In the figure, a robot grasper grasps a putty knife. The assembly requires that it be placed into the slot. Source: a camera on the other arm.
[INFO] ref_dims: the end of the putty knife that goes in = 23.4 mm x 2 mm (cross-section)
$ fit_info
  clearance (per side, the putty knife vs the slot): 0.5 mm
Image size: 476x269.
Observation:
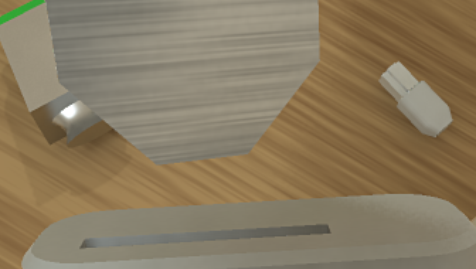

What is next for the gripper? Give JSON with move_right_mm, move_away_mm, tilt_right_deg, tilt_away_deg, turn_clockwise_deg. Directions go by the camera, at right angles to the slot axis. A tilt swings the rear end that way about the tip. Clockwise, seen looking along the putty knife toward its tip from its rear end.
{"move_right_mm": -0.2, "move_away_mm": 0.3, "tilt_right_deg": 0, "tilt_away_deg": 0, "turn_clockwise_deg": 15}
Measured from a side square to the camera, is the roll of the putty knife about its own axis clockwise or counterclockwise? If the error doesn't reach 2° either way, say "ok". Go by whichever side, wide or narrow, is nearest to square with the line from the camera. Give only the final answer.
counterclockwise
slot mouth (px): (206, 235)
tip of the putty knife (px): (202, 158)
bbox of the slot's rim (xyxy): [79, 224, 331, 248]
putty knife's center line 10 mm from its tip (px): (191, 46)
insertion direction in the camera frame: [0.04, 0.92, 0.40]
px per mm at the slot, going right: 10.2
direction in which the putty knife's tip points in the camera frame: [0.05, 0.92, 0.39]
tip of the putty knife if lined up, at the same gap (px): (199, 158)
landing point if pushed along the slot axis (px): (208, 236)
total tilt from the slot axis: 0°
